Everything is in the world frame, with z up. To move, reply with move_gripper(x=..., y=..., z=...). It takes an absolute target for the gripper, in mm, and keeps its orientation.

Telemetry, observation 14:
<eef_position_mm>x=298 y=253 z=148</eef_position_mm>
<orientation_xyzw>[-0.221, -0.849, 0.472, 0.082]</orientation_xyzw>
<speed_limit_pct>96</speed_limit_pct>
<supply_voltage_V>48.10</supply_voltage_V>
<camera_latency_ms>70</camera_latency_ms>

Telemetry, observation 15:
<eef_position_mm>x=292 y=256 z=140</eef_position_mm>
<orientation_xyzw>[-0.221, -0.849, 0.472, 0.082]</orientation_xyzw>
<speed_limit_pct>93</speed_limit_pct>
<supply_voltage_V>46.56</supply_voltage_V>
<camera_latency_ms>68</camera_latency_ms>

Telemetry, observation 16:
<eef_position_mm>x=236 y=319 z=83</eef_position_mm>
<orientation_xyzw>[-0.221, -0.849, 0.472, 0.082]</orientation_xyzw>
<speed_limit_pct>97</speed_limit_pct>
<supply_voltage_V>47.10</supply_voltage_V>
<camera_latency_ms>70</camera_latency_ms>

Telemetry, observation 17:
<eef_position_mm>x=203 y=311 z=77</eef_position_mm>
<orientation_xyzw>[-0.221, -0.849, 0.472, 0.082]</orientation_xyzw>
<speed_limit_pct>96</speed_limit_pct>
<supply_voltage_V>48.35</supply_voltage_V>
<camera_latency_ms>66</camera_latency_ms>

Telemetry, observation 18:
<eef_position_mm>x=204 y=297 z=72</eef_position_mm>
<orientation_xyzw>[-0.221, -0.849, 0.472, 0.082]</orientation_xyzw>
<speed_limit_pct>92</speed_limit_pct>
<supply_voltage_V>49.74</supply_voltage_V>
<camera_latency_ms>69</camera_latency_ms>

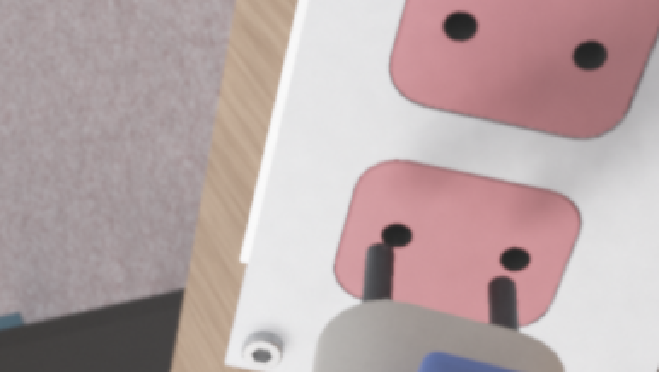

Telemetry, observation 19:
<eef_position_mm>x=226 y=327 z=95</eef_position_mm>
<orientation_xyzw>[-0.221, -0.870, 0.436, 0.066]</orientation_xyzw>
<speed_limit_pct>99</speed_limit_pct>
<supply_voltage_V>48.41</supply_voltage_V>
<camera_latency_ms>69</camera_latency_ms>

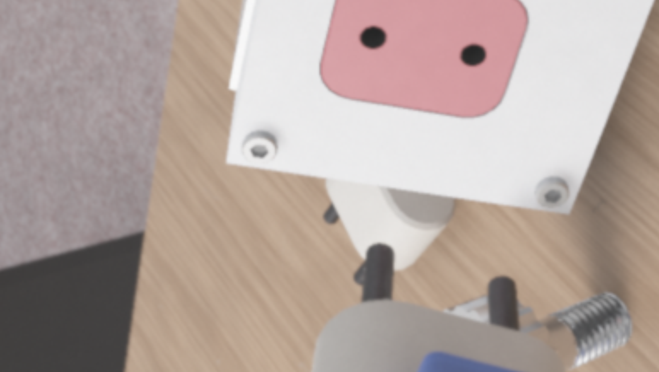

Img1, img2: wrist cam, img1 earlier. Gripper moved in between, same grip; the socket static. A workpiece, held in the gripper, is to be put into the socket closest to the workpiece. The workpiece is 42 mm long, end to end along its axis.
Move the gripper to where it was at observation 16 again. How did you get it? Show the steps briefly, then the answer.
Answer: Now at x=226 y=327 z=95
Move by x=10 y=-8 z=-12
x: 226 + 10 = 236
y: 327 - 8 = 319
z: 95 - 12 = 83
So: move_gripper(x=236, y=319, z=83)
